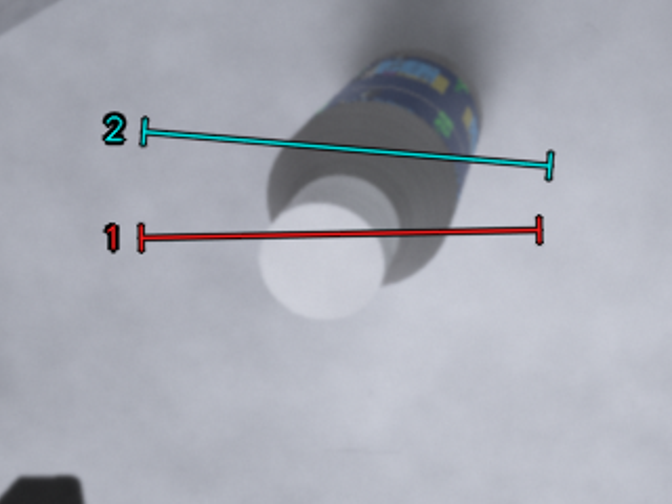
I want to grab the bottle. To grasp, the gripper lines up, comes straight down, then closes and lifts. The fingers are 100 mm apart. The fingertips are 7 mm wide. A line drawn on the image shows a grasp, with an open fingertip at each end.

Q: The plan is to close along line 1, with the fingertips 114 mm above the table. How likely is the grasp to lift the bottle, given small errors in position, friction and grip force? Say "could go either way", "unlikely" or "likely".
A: likely
